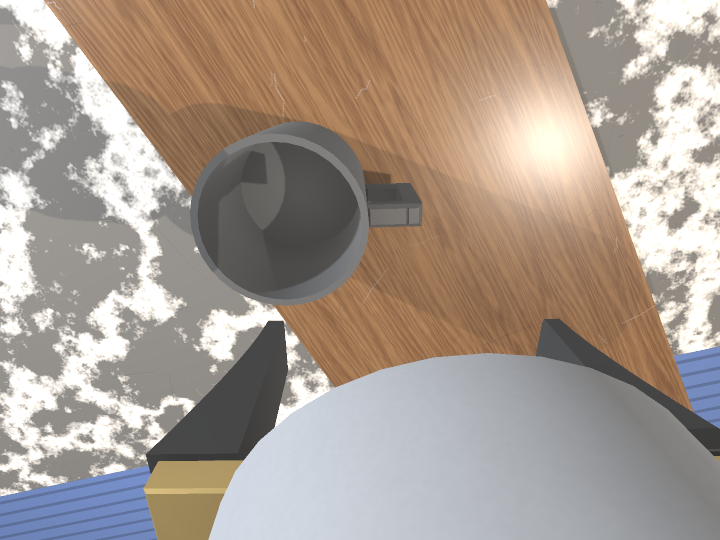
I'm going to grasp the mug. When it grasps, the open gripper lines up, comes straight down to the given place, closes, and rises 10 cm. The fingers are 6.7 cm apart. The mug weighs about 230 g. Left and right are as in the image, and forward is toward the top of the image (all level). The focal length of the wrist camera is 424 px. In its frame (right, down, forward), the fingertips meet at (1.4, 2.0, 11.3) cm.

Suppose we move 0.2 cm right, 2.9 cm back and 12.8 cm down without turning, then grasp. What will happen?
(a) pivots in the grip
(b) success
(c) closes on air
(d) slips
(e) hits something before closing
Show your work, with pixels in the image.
Open fingertips: (327, 265) and (445, 264)
Their height above the table: 5.8 cm
Way in: a finger hits the mug at (318, 291).
Answer: e
